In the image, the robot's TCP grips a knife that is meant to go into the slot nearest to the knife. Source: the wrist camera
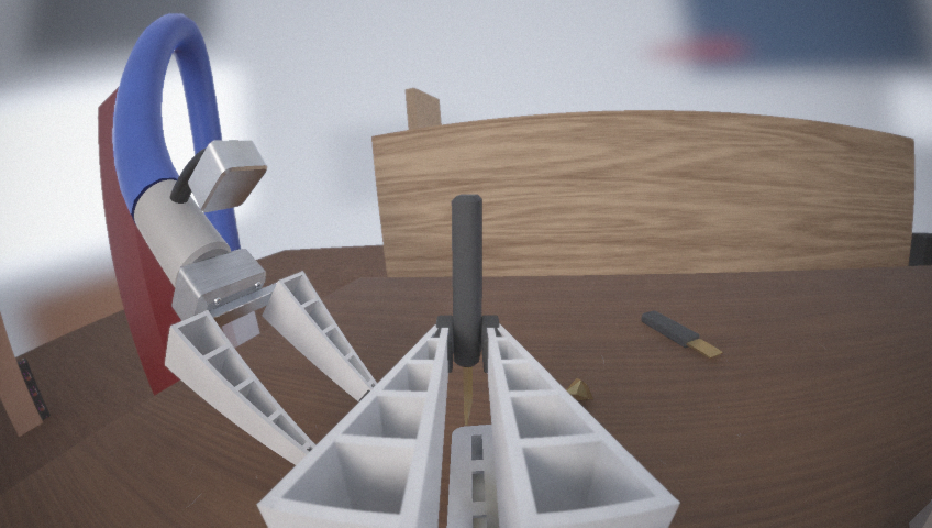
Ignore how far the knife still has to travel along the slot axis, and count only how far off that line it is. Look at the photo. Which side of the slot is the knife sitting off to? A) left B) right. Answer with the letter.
A
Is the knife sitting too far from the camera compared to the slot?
No
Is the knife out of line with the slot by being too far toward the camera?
Yes
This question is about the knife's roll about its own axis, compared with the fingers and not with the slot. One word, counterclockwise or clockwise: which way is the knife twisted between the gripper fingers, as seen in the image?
clockwise
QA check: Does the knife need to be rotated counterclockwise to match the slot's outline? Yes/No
Yes
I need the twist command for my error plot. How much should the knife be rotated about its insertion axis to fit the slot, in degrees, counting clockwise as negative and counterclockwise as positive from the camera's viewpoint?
7°
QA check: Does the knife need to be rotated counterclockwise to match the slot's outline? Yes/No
Yes
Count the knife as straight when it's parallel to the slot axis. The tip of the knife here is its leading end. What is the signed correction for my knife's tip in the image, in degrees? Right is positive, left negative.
5°
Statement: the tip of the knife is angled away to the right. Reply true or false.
false
